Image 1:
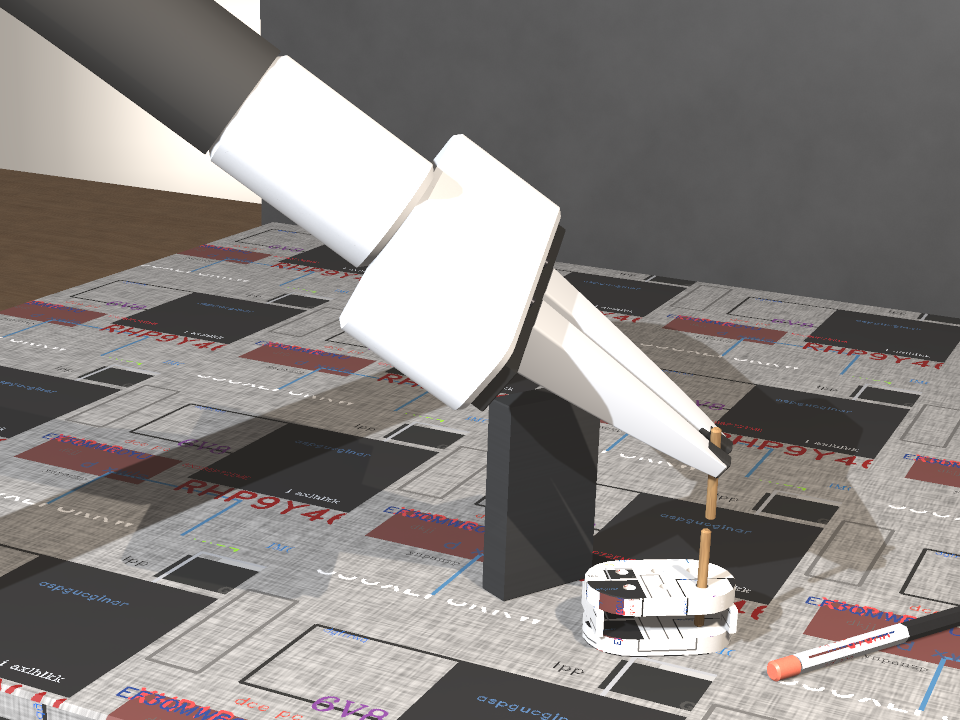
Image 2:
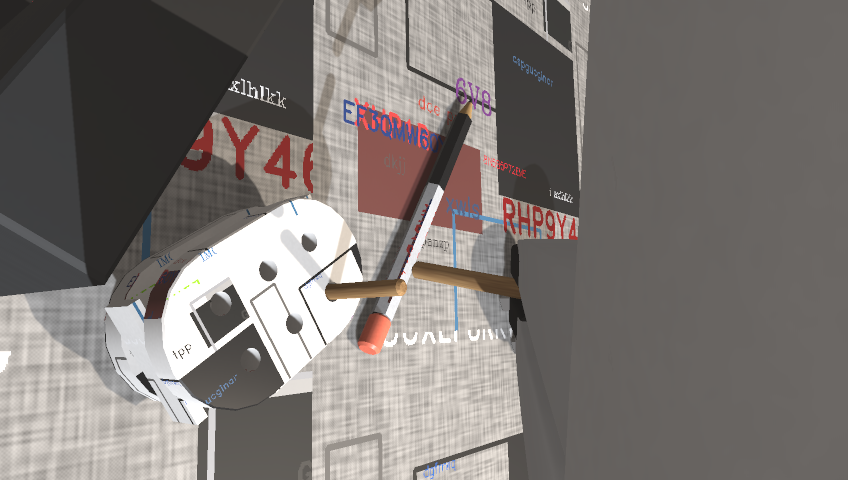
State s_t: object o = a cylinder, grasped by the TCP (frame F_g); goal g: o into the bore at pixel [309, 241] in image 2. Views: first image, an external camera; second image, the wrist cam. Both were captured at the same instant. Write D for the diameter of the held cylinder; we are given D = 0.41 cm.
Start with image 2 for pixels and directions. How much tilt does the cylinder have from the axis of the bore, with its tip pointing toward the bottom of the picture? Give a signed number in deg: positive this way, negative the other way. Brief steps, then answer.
Tip at [415, 269]
20 mm back along its center line: [487, 282]
If it were straight, that would be at [486, 263]
The difference has a component of 19.9 px toward the bottom of the picture
At about 4.56 px/mm, that's 19.9 / 4.56 = 4.4 mm
Its rear end leans asin(4.4 / 20) = 13° that way, so its tip points toward the top of the picture
=> -13
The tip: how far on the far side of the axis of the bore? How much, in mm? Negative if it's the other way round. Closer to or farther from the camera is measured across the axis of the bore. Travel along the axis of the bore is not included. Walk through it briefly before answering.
Image 2: tip at [415, 269], bore at [309, 241]
Image 1: tip at [710, 518], bore at [692, 570]
Let g be the gap along the axis, d the offset away from image 2's camera, and s the offset downward in image 2
s ≈ 9.8 mm
In image 2 it looks 23.6 mm out along the axis: 0.66 g + 0.75 d - 0.03 s = 23.6
In image 1 it looks 21.7 mm out along the axis: 0.92 g - 0.05 d - 0.4 s = 21.7
Solving: g = 28.2 mm, d = 7.0 mm
=> 7.0
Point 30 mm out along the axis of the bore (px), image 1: [697, 503]
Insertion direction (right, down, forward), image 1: [-0.03, 0.96, 0.29]
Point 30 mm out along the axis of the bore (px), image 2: [397, 228]
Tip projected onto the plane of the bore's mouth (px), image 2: [332, 276]
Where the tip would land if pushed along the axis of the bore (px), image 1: [705, 582]
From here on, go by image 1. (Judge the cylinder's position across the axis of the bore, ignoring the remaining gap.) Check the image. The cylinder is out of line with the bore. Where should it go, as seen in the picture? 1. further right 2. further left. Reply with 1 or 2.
2
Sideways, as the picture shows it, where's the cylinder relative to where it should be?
Too far right
